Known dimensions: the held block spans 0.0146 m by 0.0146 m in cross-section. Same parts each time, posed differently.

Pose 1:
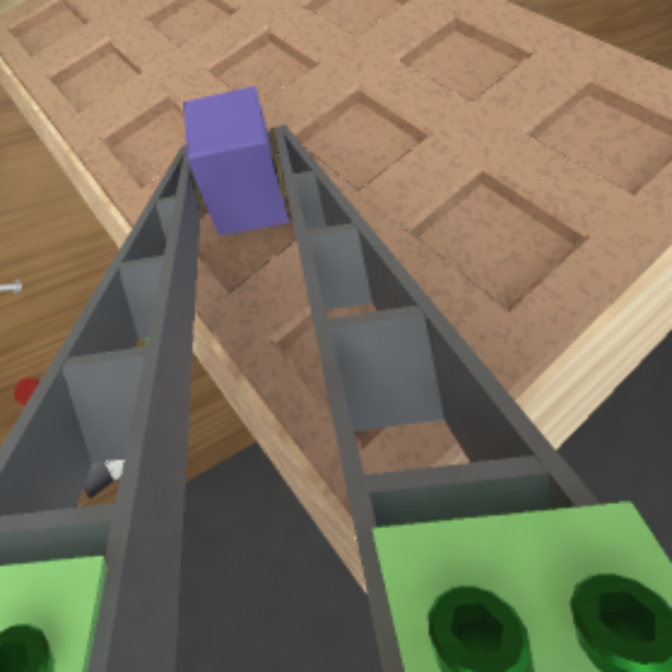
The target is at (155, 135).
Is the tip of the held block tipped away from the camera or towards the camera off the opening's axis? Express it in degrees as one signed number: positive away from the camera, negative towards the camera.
0.5

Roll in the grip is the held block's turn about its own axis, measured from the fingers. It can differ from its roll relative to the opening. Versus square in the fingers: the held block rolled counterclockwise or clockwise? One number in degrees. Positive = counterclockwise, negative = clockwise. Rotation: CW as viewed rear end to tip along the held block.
0.0

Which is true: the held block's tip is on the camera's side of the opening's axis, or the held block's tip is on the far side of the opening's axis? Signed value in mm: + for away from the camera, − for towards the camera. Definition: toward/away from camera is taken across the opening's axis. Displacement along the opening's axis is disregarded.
-30.6

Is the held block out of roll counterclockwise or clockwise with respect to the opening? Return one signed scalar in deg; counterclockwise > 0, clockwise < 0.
-31.1

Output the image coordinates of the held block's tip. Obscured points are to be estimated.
(249, 201)

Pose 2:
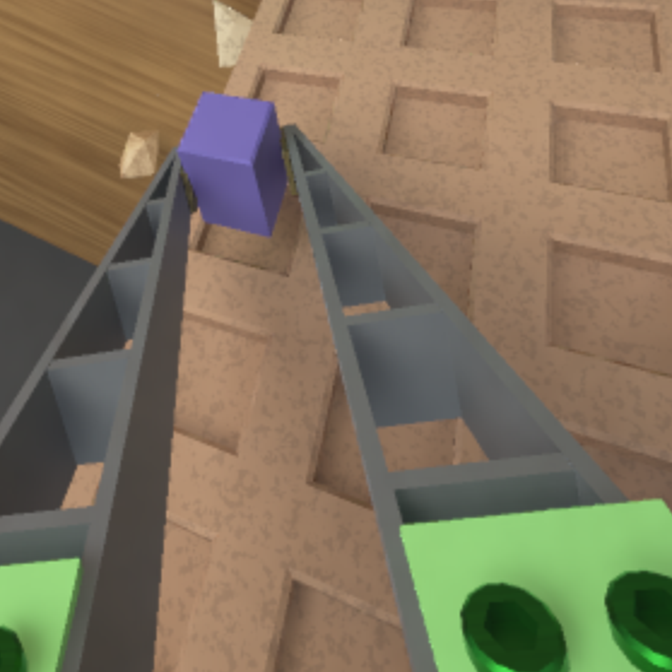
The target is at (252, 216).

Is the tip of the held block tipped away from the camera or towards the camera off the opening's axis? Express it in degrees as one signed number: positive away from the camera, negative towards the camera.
0.0

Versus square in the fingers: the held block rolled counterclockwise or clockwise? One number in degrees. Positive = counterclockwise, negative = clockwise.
-25.0

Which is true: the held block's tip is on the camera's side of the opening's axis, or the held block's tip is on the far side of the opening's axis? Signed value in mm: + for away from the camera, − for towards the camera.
-1.9

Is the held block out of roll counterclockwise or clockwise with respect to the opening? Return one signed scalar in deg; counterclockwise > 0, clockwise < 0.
0.0

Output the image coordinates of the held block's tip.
(247, 200)

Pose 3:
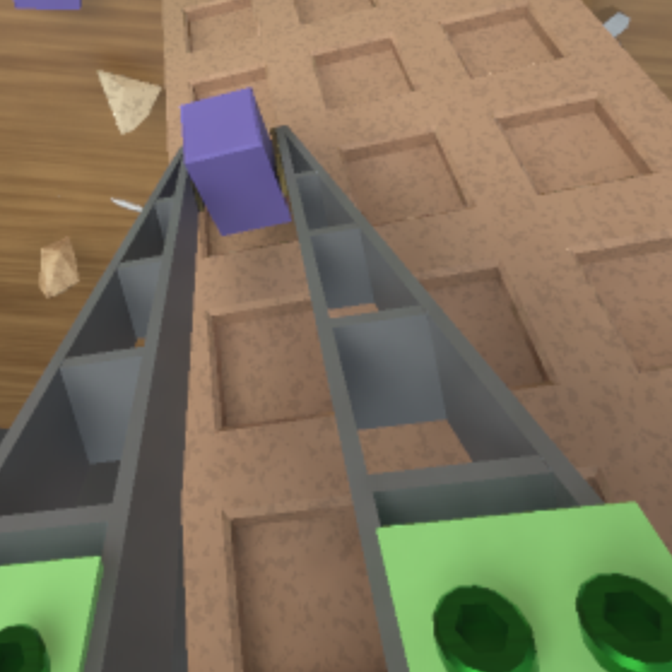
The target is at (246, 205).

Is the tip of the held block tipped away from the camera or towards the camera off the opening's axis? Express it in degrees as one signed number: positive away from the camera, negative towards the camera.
2.0

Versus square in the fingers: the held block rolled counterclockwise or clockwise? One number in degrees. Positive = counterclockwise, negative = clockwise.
0.1

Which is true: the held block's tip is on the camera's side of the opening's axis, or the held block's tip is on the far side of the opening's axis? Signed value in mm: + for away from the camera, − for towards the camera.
-5.8

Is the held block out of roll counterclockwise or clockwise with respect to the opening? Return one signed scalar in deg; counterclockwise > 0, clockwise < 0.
0.2

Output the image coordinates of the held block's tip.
(251, 200)

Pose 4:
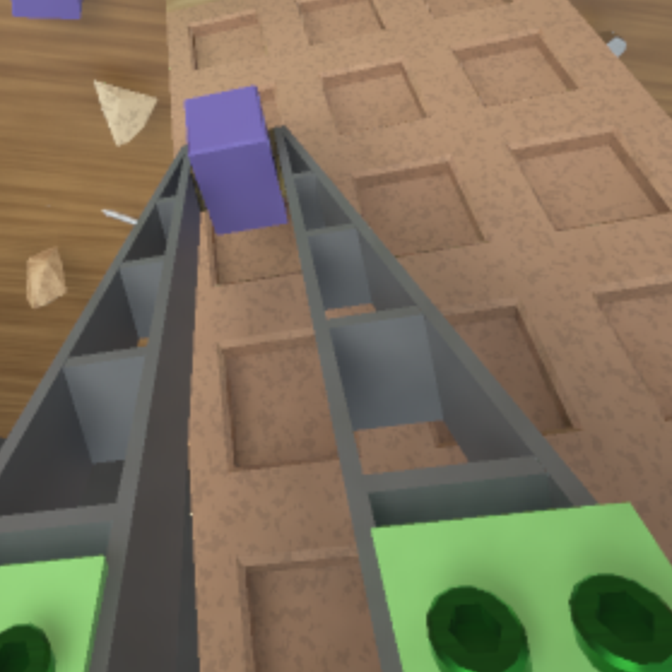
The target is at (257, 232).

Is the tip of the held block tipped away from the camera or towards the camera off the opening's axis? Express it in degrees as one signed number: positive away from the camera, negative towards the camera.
0.0

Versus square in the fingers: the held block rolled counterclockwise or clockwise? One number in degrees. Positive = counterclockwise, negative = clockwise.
0.0

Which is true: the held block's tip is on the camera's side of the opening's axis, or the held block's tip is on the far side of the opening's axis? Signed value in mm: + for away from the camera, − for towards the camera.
0.0

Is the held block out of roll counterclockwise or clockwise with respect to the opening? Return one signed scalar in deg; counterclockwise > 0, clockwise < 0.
0.0

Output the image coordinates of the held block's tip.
(248, 201)

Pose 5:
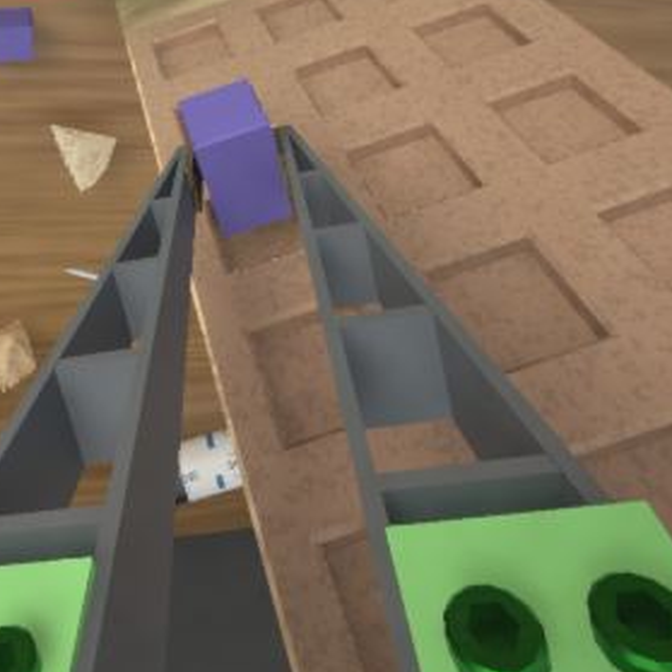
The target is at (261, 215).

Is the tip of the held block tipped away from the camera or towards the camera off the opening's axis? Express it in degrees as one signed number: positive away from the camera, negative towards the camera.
-0.1

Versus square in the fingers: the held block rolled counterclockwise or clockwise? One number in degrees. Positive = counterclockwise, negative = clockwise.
10.6

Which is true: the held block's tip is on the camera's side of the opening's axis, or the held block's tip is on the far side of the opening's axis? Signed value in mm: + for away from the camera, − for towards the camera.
-1.3

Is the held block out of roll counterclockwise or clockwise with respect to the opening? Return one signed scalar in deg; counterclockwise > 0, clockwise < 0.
0.0

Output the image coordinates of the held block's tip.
(248, 202)

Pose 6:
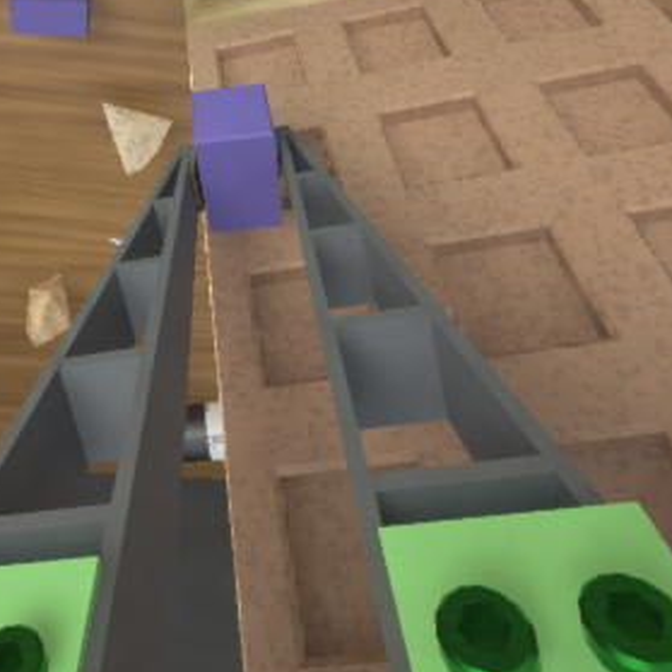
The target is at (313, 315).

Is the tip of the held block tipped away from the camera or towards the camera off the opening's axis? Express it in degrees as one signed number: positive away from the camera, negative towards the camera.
-2.9

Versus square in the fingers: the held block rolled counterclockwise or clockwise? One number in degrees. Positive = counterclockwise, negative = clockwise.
-0.4

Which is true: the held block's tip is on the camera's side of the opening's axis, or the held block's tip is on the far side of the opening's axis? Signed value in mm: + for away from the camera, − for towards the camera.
26.5

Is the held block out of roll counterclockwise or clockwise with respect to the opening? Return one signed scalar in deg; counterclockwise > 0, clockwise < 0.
-0.6

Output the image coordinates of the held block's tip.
(242, 202)

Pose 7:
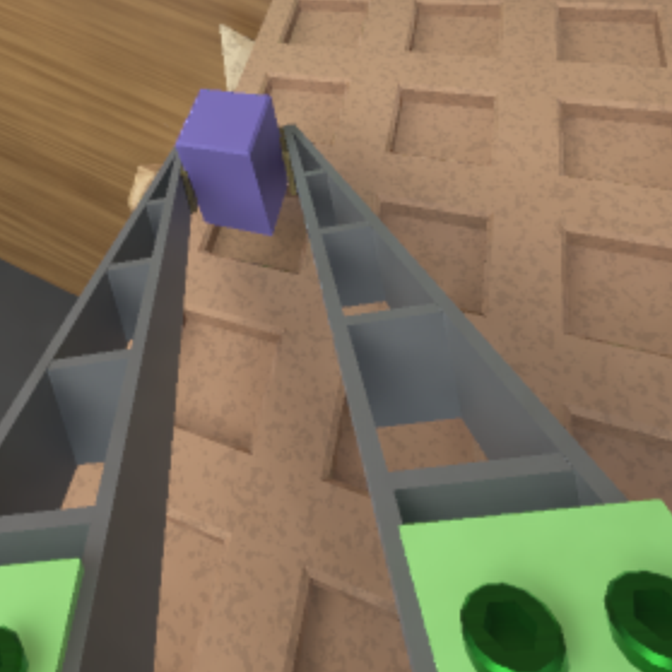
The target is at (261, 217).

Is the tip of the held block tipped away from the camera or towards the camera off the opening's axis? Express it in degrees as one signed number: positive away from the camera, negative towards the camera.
0.4

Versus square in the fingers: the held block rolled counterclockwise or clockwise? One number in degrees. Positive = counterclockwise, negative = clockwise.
-24.0

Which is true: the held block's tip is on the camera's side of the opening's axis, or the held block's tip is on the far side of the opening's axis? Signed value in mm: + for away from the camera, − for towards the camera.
-2.1

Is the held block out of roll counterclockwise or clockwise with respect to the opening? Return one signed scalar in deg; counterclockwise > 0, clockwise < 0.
0.0

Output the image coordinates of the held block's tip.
(248, 201)

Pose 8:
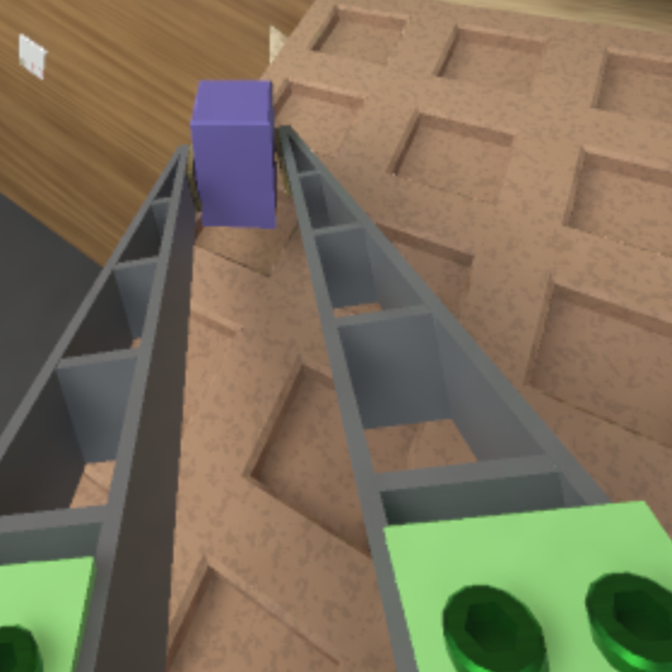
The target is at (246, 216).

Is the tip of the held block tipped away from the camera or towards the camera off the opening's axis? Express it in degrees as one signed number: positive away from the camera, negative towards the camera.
-7.4

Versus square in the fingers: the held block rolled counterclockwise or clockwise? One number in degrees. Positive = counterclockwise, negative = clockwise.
-8.5

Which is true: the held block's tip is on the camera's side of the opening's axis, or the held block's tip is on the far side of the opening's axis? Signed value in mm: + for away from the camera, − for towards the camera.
-4.4

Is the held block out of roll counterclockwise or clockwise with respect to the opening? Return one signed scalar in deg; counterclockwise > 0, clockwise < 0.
25.4

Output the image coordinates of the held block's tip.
(241, 203)
